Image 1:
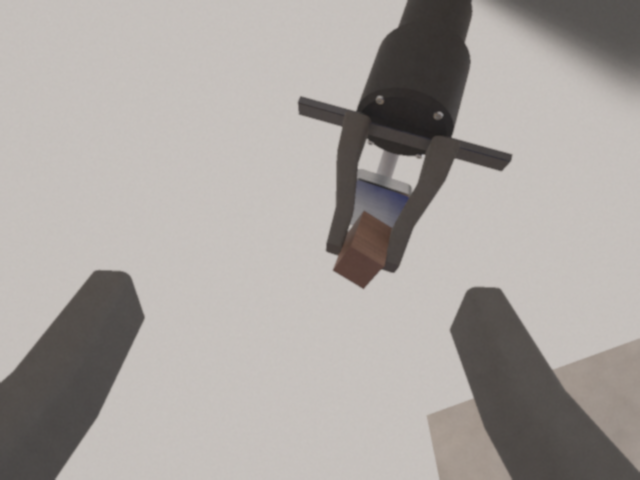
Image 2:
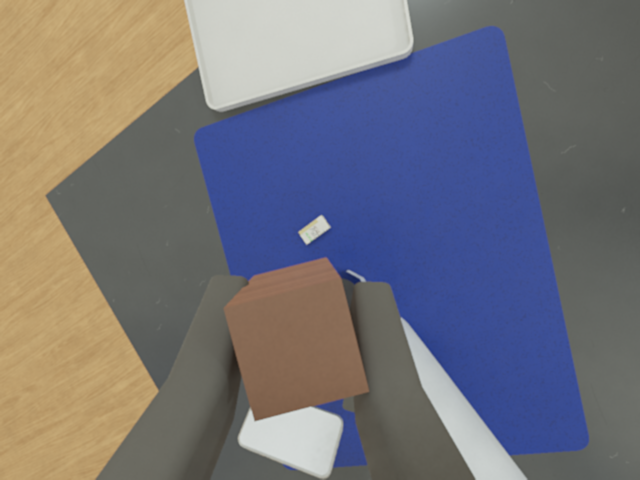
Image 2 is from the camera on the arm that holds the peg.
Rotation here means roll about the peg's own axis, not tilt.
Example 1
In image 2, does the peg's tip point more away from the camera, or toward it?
away
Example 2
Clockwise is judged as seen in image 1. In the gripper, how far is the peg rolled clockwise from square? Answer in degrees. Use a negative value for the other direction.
17
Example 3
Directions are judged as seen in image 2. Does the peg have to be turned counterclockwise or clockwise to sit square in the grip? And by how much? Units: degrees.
clockwise, 17°
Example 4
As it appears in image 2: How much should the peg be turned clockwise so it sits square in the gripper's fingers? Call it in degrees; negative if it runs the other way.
17
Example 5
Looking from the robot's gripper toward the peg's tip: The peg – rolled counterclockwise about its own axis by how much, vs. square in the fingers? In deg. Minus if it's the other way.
17
